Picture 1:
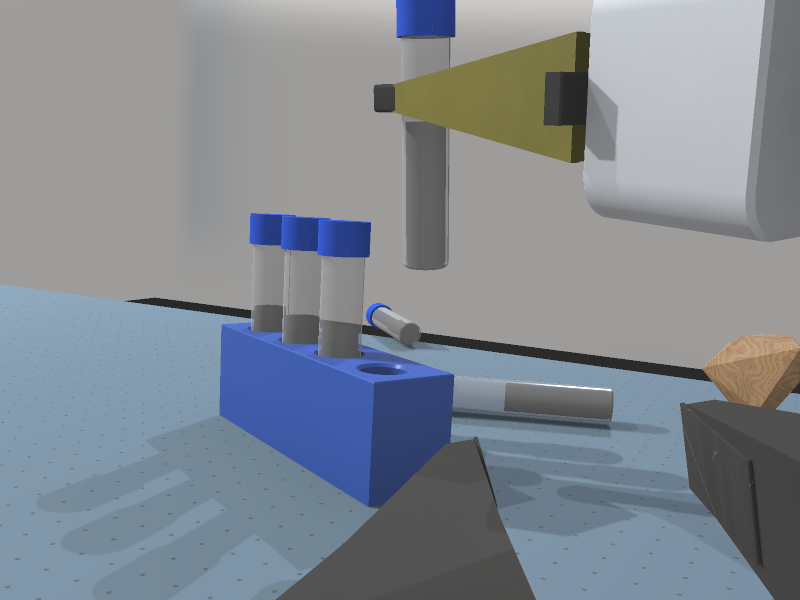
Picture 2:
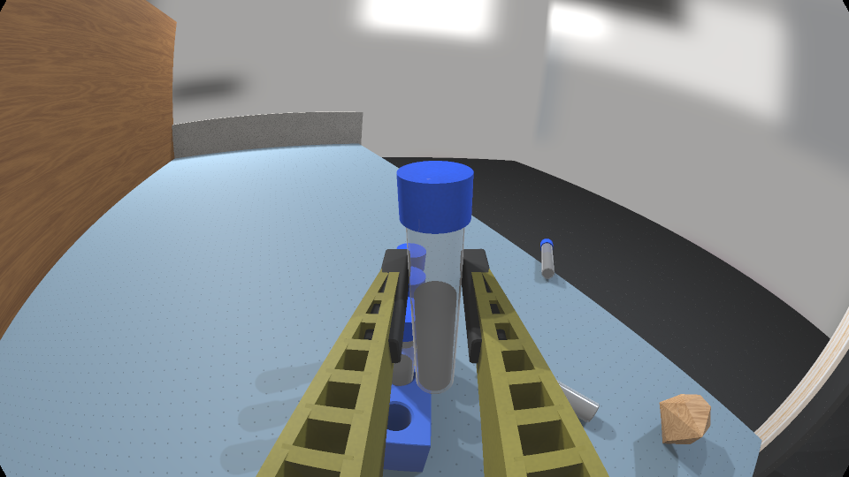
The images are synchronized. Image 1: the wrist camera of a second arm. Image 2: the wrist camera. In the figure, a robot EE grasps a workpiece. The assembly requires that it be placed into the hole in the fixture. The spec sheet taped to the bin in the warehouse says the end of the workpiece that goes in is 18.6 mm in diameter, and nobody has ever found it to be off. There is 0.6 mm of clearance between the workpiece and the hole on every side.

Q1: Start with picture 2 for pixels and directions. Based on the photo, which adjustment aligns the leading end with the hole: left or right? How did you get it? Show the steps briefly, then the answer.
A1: Leading end at (434, 379), hole at (395, 416)
Gap along the axis ≈ 41.2 mm
Pushed straight in, it lands at (425, 418)
Its miss has a component of 30.7 px right
Scale that way ≈ 1.7 px/mm
Offset = 30.7 / 1.7 = 18.1 mm
So: left
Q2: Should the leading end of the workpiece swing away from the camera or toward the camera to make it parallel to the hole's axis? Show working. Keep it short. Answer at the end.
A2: Leading end at (434, 379)
50 mm back along its center line: (435, 308)
If it were straight, that would be at (450, 302)
The difference has a component of 6.5 px toward the camera
At about 1.59 px/mm, that's 6.5 / 1.59 = 4.1 mm
Its back end leans asin(4.1 / 50) = 5° that way, so its leading end points away from the camera
So: toward
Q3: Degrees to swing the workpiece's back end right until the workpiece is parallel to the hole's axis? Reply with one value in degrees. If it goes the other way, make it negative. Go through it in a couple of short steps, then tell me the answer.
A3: Leading end at (434, 379)
50 mm back along its center line: (435, 308)
If it were straight, that would be at (450, 302)
The difference has a component of 14.9 px left
At about 2.59 px/mm, that's 14.9 / 2.59 = 5.8 mm
Its back end leans asin(5.8 / 50) = 7° that way, so its leading end points right
So: 7
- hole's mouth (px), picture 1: (383, 368)
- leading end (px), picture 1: (425, 265)
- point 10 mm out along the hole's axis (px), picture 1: (384, 344)
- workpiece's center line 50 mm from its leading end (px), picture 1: (425, 140)
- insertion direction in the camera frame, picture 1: [-0.05, 0.99, 0.12]
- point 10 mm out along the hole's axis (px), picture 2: (395, 407)
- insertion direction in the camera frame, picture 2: [-0.10, 0.89, 0.44]
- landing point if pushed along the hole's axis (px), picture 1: (420, 365)
